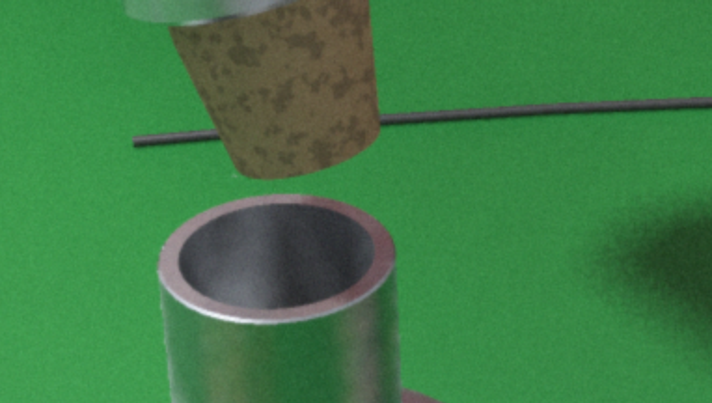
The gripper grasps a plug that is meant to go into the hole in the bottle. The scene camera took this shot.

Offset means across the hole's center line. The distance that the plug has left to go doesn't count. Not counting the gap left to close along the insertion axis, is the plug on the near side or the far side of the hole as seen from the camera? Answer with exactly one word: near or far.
near
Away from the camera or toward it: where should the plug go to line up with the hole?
Away from it
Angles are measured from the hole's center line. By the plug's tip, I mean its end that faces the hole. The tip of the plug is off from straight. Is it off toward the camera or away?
toward
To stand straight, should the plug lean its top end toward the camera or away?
toward
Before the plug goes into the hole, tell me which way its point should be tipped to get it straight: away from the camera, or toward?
Away
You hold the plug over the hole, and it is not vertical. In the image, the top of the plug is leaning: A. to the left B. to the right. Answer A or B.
A
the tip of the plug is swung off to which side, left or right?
right
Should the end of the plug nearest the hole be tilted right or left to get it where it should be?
left
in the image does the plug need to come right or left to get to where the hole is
left
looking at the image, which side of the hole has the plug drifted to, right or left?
right
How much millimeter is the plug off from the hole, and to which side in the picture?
6.2 mm to the right
